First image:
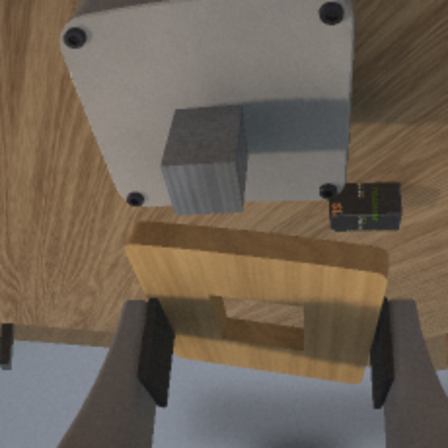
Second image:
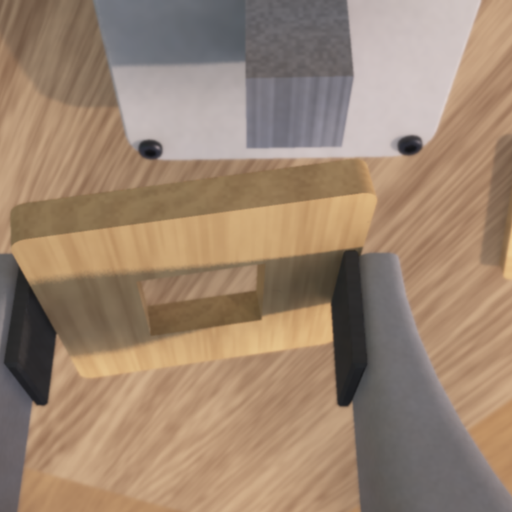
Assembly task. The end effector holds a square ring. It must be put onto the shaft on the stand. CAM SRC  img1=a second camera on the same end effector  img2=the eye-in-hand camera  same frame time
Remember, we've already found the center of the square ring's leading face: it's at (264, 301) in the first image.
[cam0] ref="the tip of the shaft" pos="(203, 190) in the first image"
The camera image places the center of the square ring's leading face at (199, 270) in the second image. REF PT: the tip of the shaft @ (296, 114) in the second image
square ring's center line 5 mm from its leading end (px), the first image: (259, 321)
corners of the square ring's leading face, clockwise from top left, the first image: (131, 218), (391, 247), (363, 364), (181, 337)
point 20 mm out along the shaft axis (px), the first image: (193, 253)
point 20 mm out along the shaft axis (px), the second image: (300, 208)
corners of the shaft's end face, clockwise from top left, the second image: (245, 78), (354, 76), (341, 147), (246, 148)
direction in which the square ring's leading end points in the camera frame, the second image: [-0.15, -0.89, 0.43]
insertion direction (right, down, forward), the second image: [0.01, -0.90, 0.43]
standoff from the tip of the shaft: 32 mm
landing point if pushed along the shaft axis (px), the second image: (203, 111)
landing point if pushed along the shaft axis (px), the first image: (269, 190)
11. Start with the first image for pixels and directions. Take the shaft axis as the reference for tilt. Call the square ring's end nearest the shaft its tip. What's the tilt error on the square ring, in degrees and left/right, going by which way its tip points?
9° right
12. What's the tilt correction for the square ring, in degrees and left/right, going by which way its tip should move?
9° left
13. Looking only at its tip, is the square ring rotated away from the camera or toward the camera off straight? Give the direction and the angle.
Toward the camera, 2°
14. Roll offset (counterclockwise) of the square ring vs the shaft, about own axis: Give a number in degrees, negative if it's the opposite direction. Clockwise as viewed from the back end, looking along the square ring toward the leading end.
-1
